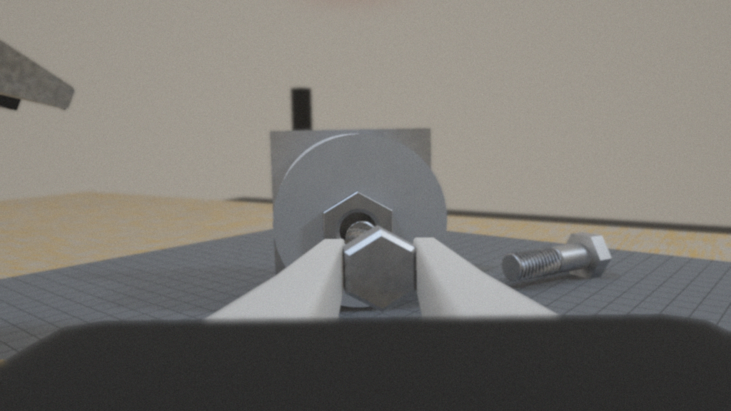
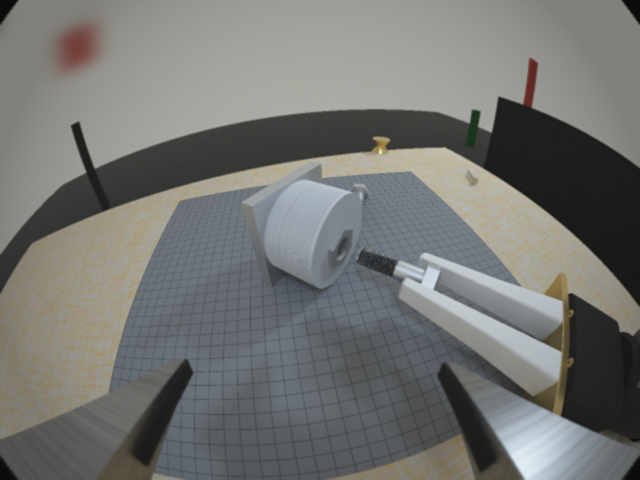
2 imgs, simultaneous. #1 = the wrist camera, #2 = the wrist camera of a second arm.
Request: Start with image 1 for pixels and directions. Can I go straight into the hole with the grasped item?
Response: Yes. It's lined up and straight, so guide it straight in.
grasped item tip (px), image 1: [362, 237]
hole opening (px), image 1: [358, 231]
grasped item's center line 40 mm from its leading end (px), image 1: [377, 264]
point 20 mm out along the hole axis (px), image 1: [364, 241]
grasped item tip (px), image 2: [360, 254]
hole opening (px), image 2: [343, 248]
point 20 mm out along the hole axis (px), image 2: [372, 259]
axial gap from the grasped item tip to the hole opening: 11.6 mm
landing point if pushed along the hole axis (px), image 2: [343, 248]
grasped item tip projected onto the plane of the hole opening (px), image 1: [359, 232]
